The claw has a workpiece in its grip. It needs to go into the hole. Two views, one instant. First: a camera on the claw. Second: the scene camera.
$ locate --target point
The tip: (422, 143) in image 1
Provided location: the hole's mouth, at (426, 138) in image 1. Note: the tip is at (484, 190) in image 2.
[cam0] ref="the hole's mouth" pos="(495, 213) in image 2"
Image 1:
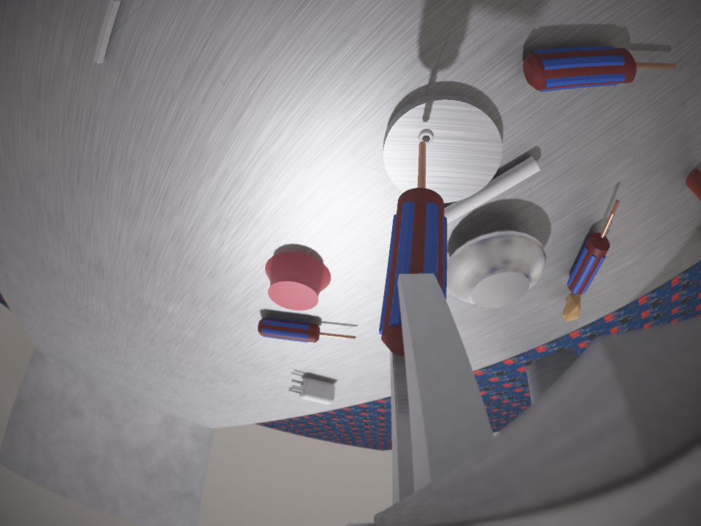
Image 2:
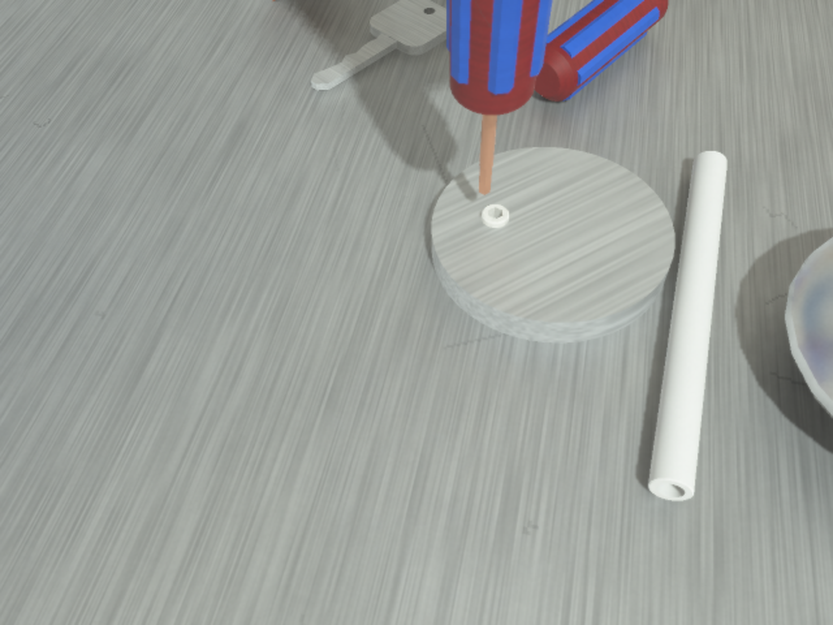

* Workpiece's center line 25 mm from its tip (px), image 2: (489, 121)
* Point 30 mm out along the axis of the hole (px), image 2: (502, 116)
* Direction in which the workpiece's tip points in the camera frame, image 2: [0.04, 0.44, 0.90]
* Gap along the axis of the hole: 8.0 mm
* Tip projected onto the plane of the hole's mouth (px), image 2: (483, 213)
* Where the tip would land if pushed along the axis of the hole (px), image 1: (420, 135)
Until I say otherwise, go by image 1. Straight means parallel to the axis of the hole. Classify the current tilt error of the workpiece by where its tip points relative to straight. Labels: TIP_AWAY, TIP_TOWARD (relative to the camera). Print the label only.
TIP_TOWARD
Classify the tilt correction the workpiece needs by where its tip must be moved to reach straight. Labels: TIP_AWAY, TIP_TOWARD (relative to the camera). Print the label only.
TIP_AWAY
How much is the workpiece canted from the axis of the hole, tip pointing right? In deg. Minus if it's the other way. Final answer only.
8
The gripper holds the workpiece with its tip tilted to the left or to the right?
The tip is tilted to the right.
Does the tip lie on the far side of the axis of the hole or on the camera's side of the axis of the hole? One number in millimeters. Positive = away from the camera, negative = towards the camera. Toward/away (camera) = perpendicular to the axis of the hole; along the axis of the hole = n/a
-2.3
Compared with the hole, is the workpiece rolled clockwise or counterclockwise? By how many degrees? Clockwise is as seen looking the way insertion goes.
Unclear from this view: somewhere between 11° clockwise and 18° counterclockwise. A closer look or another angle would help.
